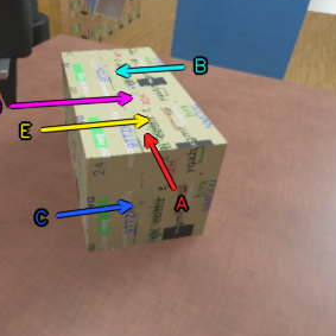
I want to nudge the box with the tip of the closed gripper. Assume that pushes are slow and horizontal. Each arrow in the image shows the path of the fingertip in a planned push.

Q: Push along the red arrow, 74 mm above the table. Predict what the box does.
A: It slides along with almost no turn.
